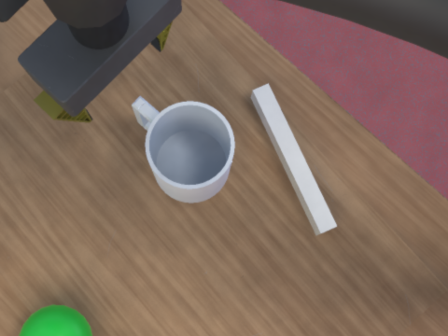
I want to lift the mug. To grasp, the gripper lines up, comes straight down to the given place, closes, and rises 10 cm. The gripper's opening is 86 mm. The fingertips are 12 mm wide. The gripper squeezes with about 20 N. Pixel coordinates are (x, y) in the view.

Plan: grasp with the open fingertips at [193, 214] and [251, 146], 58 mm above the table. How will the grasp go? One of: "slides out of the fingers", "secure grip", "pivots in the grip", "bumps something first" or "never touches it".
slides out of the fingers
